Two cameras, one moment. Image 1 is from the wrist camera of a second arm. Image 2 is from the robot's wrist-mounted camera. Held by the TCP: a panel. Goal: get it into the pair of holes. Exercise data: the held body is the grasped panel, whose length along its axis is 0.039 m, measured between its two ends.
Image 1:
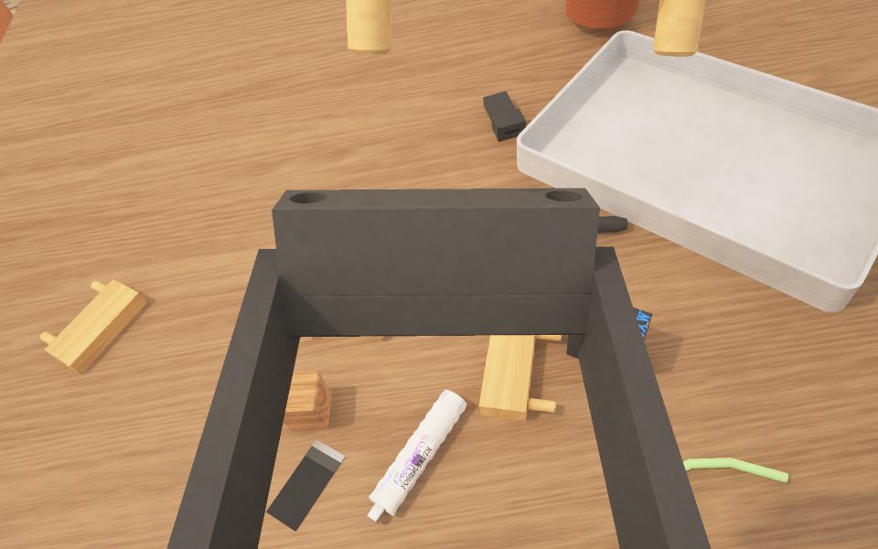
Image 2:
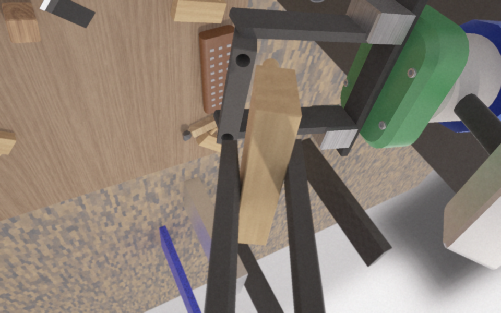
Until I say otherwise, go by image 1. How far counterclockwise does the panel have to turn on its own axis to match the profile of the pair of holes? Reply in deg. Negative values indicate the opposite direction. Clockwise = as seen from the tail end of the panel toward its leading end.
-4
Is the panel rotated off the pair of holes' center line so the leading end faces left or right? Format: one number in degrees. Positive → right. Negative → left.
-1
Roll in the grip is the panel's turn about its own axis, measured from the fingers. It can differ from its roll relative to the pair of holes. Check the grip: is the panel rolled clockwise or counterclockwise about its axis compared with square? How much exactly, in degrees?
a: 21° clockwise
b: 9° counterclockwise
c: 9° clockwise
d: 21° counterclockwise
c
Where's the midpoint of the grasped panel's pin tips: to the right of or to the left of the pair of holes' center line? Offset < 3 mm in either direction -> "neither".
right
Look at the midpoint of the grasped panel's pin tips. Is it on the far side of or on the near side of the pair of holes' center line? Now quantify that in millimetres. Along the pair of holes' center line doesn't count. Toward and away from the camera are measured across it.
8.6 mm to the near side
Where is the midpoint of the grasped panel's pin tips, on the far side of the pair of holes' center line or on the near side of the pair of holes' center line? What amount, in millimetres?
8.6 mm to the near side
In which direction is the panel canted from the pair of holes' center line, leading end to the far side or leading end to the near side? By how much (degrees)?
1° to the near side
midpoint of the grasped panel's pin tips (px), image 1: [524, 54]
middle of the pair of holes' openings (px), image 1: [435, 196]
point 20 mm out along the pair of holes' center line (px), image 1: [434, 71]
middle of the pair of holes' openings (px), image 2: [234, 102]
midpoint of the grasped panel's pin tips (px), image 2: [261, 115]
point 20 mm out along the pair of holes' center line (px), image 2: [232, 130]
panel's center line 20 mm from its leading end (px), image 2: [261, 149]
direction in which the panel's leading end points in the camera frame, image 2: [0.02, -0.67, 0.74]
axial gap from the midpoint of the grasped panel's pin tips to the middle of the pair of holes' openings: 23.3 mm
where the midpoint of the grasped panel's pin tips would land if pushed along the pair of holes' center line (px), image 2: [260, 82]
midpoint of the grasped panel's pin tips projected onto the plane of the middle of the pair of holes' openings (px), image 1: [517, 214]
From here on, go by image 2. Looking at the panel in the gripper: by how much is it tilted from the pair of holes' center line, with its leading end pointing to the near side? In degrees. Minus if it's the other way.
-1
